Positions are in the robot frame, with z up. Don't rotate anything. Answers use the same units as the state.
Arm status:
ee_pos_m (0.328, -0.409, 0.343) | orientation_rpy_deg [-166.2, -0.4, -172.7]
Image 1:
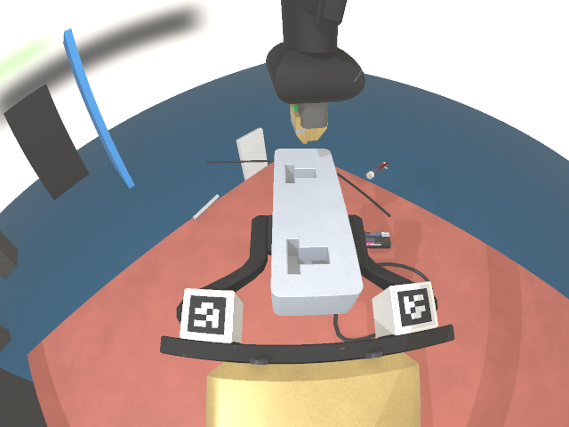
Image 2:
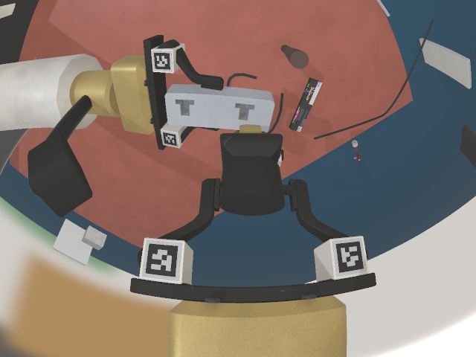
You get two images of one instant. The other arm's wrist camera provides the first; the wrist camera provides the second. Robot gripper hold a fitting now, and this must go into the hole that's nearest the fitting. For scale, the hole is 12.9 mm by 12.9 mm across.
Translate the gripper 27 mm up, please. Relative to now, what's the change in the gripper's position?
(0.000, 0.000, 0.027)
